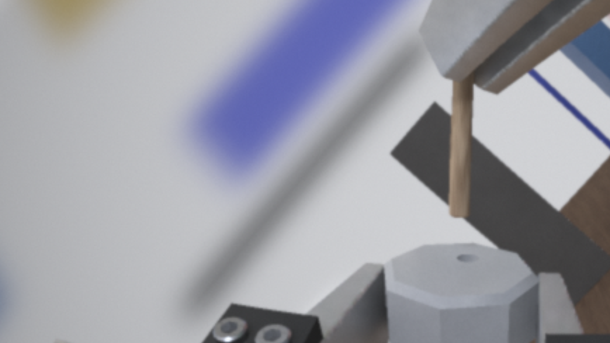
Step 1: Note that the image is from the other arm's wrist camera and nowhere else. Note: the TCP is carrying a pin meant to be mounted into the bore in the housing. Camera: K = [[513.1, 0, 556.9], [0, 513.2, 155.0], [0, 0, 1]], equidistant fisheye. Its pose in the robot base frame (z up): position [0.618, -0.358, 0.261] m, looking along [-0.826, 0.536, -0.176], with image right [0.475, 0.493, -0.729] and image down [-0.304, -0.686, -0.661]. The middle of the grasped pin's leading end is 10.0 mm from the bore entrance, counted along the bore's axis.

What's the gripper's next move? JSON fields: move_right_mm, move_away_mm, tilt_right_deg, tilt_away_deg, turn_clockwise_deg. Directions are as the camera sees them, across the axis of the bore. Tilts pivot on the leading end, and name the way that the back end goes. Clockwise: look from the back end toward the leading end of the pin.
{"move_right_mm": 2.0, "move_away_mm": -0.2, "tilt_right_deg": 0, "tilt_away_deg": -6, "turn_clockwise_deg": 0}
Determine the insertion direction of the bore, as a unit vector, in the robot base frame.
[-0.47, -0.62, -0.63]
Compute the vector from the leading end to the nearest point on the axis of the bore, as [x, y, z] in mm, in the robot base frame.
[0.8, 1.0, -1.6]
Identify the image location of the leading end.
(459, 216)
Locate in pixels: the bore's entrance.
(467, 258)
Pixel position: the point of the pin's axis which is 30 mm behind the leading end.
(463, 83)
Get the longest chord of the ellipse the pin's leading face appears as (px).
16 px
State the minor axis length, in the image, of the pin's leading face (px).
3 px
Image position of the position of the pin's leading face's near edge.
(459, 218)
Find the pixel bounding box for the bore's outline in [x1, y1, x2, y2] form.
[456, 254, 478, 262]
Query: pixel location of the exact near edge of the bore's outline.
(467, 262)
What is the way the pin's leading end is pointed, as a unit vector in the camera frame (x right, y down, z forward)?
[-0.04, 1.00, 0.06]
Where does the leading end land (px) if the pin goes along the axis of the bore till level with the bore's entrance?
(459, 257)
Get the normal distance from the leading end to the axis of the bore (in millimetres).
2.1 mm
